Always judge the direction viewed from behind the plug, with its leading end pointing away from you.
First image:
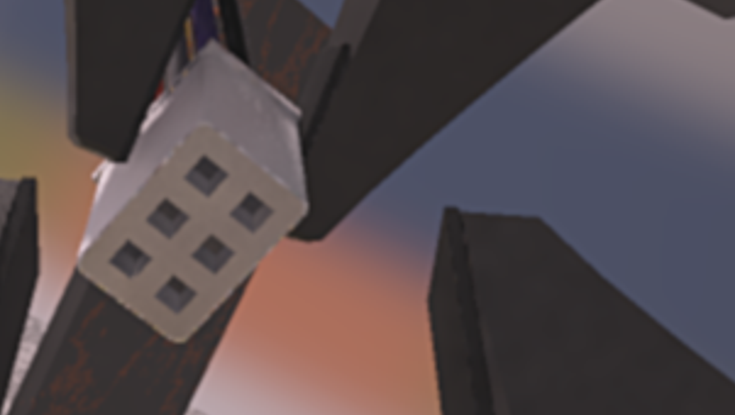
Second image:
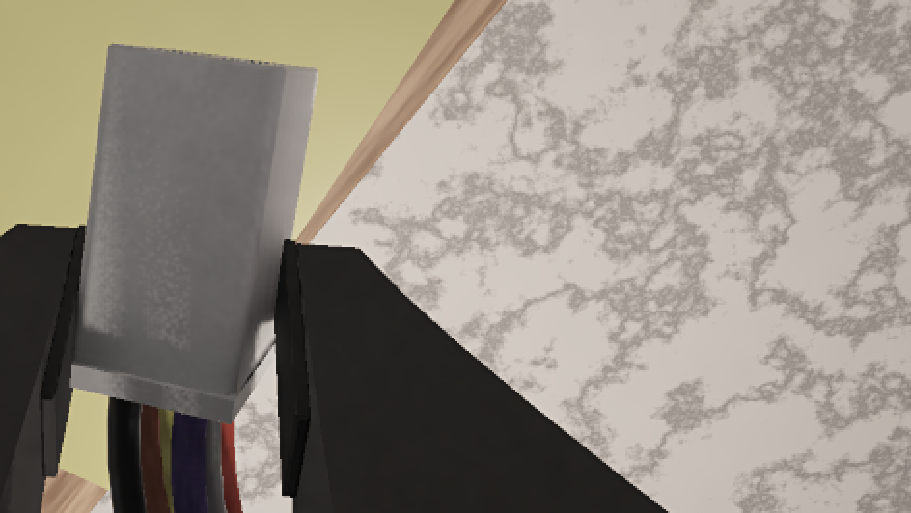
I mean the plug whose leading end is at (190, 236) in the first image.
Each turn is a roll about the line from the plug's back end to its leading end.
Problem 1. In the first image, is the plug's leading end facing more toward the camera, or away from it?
Toward
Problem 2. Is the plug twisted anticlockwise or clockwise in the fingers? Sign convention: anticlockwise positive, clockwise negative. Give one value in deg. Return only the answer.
14
